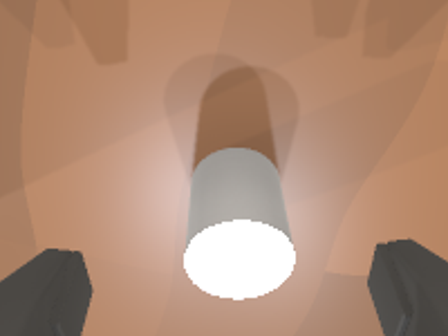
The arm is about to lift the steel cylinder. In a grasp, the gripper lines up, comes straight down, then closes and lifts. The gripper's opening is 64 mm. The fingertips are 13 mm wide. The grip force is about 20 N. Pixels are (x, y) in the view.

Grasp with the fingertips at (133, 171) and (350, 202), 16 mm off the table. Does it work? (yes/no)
yes
